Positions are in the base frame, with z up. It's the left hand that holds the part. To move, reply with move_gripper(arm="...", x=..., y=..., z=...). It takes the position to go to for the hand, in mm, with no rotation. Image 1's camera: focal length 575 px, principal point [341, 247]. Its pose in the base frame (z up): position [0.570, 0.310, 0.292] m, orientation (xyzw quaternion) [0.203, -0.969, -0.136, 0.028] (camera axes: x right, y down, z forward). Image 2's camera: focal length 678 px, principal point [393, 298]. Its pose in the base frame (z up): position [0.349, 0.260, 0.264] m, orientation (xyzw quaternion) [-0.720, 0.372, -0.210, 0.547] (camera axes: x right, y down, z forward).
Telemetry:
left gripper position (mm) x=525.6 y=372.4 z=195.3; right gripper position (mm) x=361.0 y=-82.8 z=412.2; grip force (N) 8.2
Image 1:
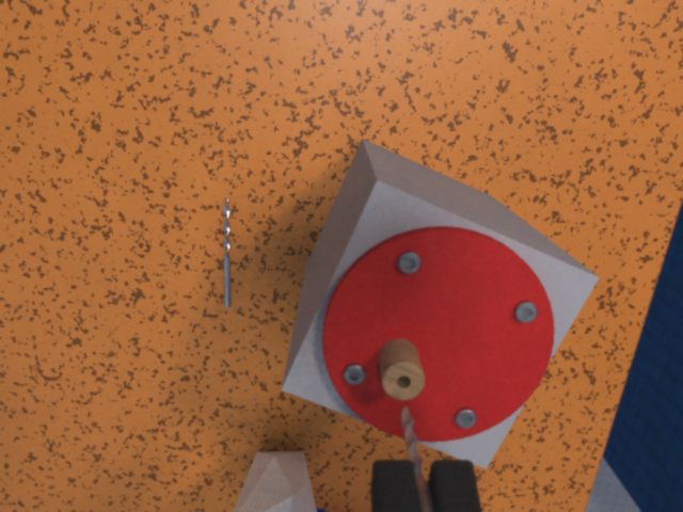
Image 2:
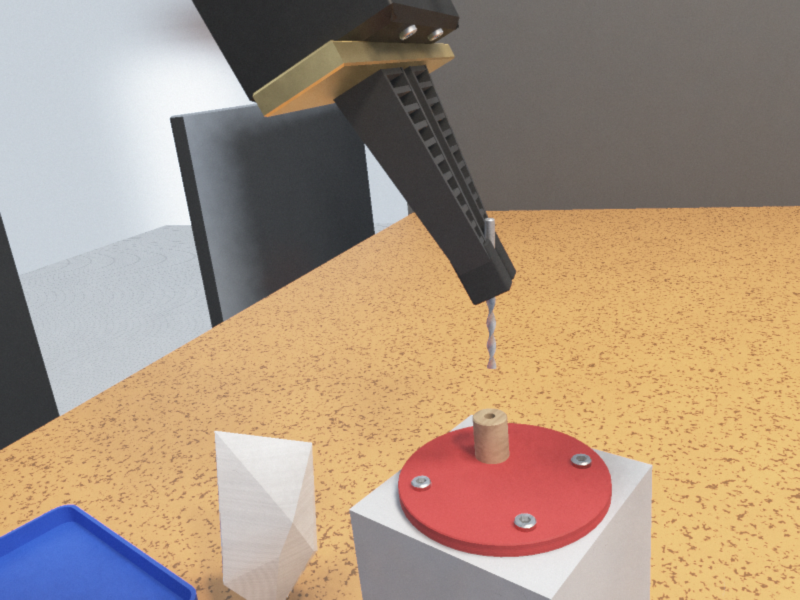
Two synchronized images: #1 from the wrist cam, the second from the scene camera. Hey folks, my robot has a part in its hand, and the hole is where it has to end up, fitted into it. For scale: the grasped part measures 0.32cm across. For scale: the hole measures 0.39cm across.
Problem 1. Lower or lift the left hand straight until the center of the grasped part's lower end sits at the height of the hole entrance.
move_gripper(arm="left", x=525.6, y=372.4, z=177.8)
